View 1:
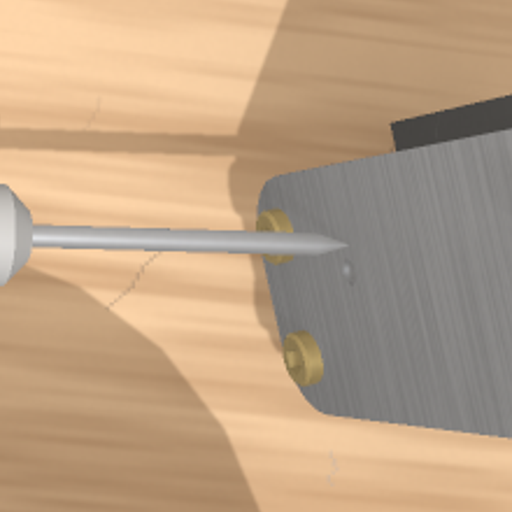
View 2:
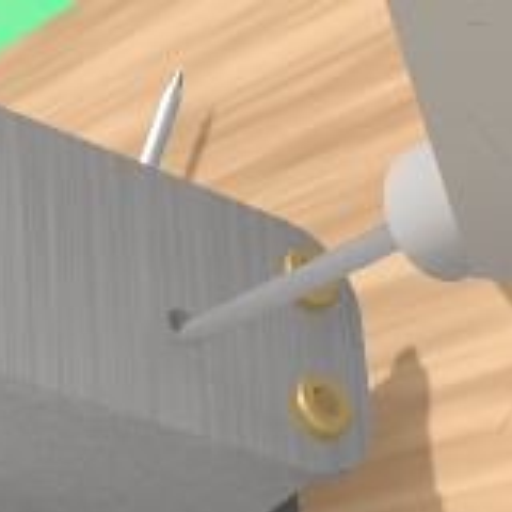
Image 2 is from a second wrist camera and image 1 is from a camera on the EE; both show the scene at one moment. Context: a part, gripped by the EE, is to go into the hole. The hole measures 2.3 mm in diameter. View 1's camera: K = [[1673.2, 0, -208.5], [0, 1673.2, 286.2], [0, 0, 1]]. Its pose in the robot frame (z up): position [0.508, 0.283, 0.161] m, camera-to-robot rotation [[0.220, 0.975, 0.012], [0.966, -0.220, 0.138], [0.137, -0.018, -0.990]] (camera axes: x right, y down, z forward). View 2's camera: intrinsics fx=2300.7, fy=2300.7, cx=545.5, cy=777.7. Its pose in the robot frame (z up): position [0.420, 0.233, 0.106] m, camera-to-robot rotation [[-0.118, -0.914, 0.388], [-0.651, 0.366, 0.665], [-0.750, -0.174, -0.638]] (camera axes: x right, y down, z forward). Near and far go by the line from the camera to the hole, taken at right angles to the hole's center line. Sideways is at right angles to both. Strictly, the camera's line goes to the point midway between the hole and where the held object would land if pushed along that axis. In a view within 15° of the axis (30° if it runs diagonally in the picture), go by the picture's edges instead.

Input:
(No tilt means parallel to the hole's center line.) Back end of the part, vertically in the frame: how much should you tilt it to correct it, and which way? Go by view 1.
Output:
14°, down

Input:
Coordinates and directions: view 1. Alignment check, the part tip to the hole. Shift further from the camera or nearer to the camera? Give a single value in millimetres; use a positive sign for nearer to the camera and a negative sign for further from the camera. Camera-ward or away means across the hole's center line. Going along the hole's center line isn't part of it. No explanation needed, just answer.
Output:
-1.3
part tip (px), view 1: (347,245)
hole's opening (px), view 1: (349,272)
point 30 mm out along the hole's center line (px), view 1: (19,350)
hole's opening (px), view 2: (181,322)
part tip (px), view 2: (171,344)
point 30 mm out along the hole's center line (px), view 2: (436,89)
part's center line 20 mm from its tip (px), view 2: (339,262)
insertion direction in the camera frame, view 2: [-0.65, 0.37, 0.66]
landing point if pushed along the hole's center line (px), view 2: (170,345)
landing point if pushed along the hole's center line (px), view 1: (349,244)
